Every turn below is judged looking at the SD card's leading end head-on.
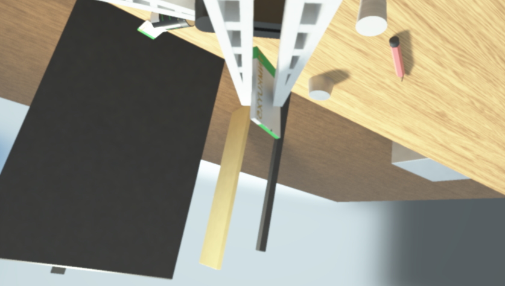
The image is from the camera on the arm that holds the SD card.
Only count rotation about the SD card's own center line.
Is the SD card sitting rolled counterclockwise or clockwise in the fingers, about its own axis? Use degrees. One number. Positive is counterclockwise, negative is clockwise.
-28

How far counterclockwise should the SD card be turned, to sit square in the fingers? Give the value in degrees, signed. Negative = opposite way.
+28
